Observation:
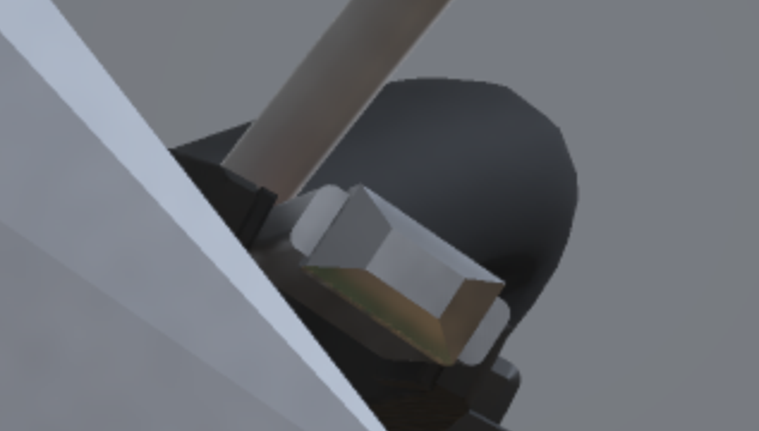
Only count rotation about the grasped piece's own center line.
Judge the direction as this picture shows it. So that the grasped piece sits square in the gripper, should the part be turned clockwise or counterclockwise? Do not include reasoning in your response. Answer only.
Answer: Counterclockwise
